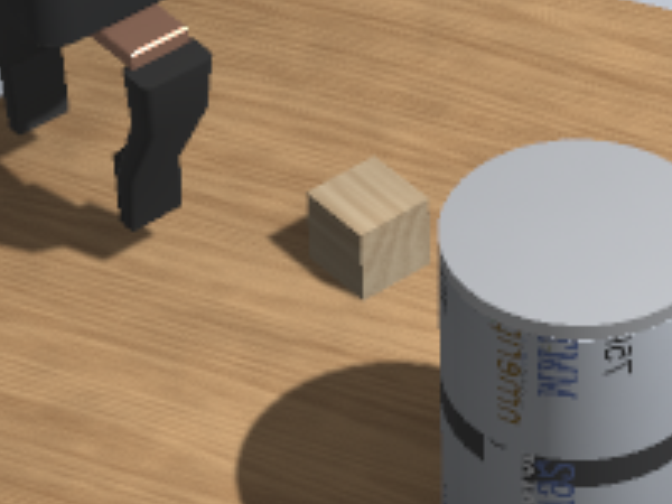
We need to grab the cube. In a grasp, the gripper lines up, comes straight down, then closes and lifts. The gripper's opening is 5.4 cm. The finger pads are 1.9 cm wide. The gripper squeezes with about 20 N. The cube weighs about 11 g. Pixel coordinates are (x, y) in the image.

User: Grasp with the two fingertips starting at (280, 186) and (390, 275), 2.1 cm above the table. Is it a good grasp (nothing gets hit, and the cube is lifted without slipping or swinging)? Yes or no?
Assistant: Yes
